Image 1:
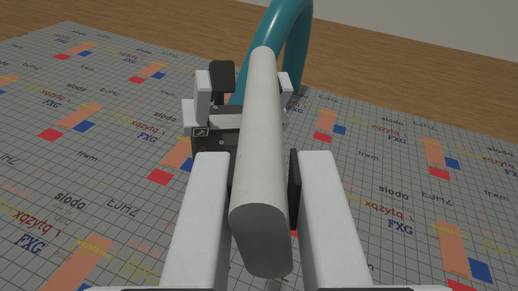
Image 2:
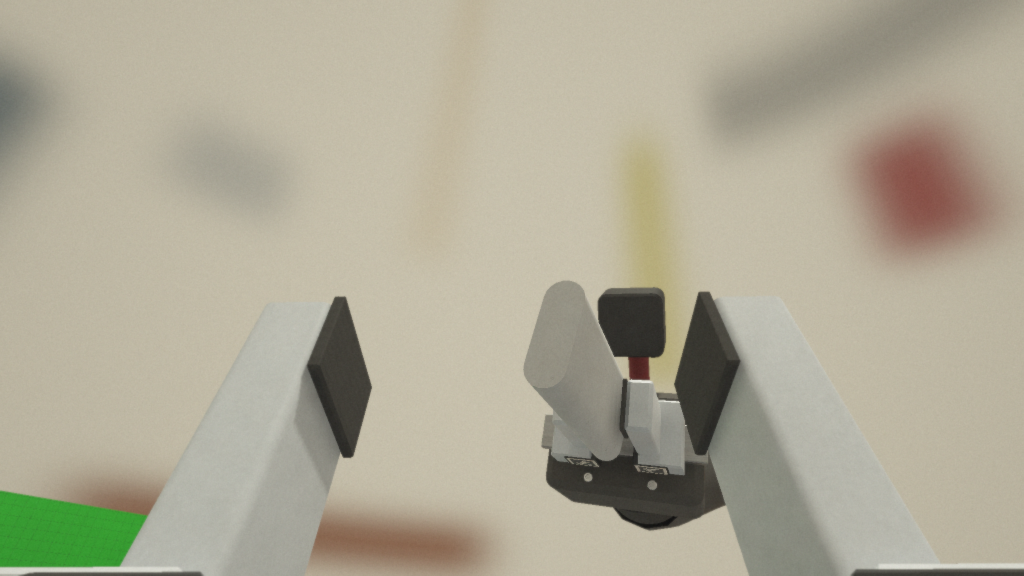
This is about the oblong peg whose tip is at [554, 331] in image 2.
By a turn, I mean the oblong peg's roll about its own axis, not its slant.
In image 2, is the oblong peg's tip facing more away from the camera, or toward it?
Toward

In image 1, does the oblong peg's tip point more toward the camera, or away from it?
Away

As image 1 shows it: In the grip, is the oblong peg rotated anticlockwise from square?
Yes
